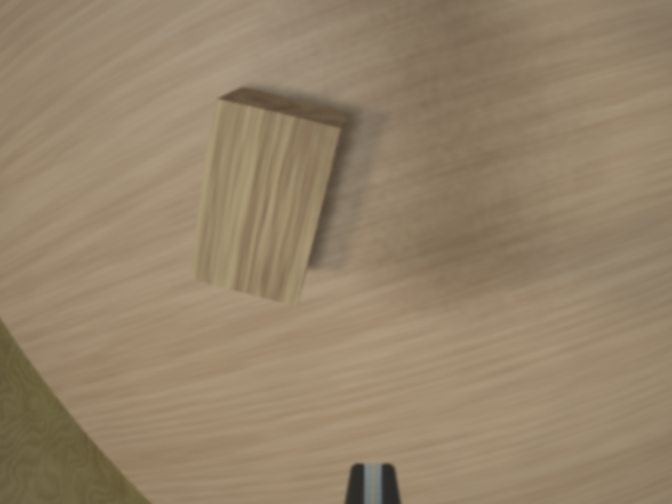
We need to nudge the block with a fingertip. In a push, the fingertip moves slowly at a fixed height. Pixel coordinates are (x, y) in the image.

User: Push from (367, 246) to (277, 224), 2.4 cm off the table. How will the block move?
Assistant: It slides, and turns clockwise by about 20° (seen from above).
